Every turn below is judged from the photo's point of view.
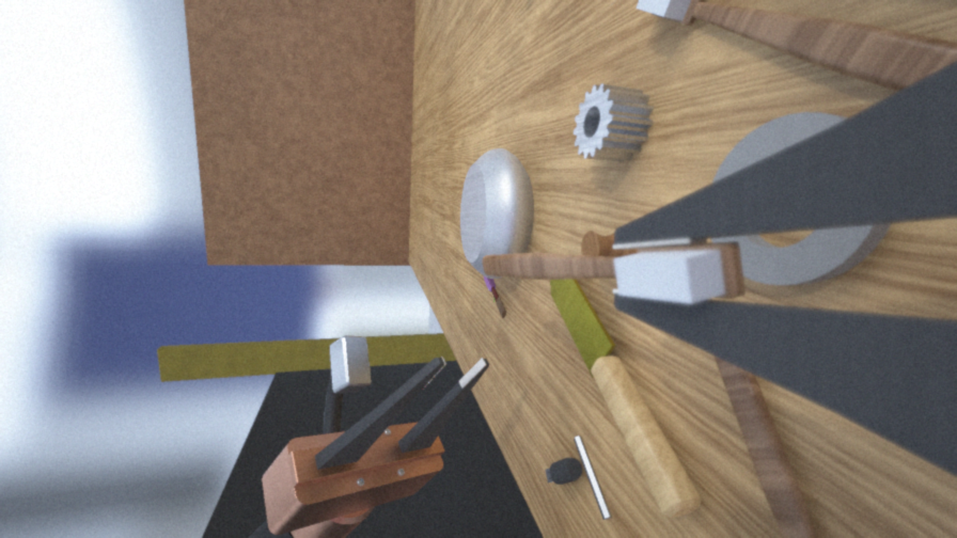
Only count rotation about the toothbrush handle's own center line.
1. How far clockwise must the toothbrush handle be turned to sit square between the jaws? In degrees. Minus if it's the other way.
11
